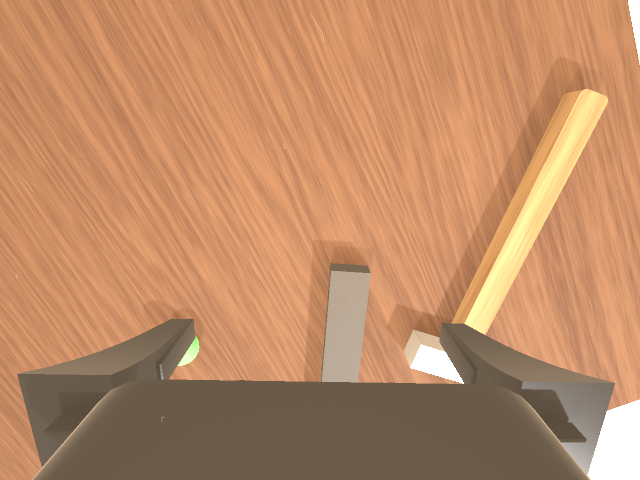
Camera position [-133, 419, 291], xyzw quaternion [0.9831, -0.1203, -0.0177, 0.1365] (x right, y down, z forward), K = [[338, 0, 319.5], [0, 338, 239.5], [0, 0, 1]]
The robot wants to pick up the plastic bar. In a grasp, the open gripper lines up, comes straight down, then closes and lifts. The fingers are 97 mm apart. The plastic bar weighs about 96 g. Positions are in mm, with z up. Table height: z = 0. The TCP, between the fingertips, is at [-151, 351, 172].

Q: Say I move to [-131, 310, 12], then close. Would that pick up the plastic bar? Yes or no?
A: Yes
